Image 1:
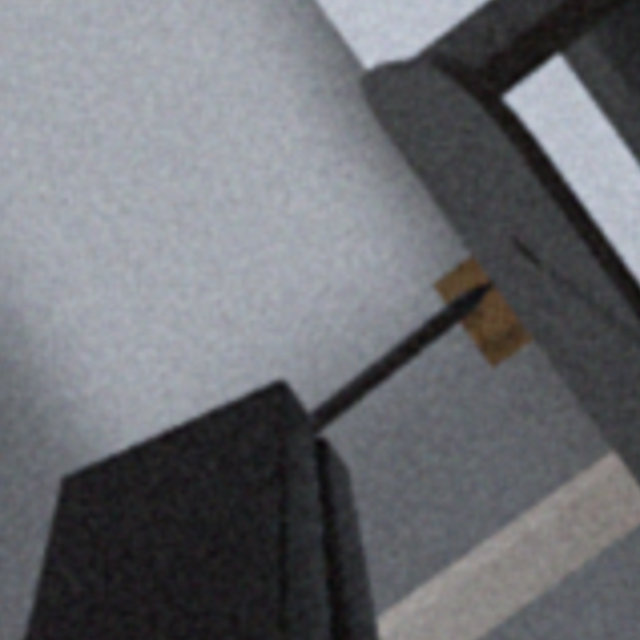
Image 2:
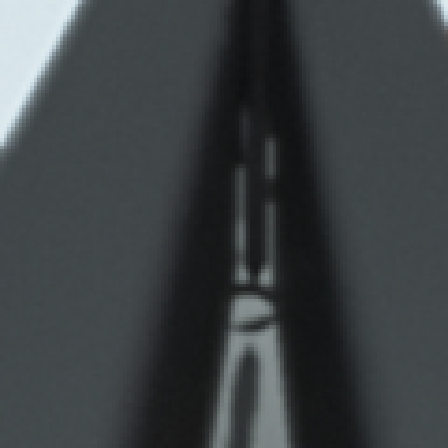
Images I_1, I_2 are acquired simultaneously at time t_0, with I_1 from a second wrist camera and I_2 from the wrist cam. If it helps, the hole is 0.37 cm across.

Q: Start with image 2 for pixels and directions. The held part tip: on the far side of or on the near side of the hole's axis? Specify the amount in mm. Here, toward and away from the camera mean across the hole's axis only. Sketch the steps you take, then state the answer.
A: Image 2: tip at [254, 284], hole at [248, 306]
Image 1: tip at [493, 281], hole at [526, 255]
Let g be the gap along the axis, d the offset away from image 2's camera, and s the offset to the right in image 2
s ≈ 0.3 mm
In image 2 it looks 1.5 mm out along the axis: 0.51 g + 0.86 d = 1.5
In image 1 it looks 3.5 mm out along the axis: 0.98 g + 0.17 d - 0.13 s = 3.5
Solving: g = 3.7 mm, d = -0.4 mm
=> near side, 0.4 mm
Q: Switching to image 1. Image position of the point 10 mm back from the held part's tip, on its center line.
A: [401, 354]
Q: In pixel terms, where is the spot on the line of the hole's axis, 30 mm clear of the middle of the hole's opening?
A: [246, 476]
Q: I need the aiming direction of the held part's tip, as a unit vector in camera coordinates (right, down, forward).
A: [0.80, -0.59, 0.12]
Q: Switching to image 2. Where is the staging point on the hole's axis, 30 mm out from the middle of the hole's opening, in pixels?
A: [253, 47]
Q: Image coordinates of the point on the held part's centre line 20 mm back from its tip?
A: [257, 115]
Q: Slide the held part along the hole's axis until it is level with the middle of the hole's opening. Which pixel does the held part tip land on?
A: [253, 311]
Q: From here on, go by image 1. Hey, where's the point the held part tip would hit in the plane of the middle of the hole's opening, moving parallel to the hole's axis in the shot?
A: [527, 254]
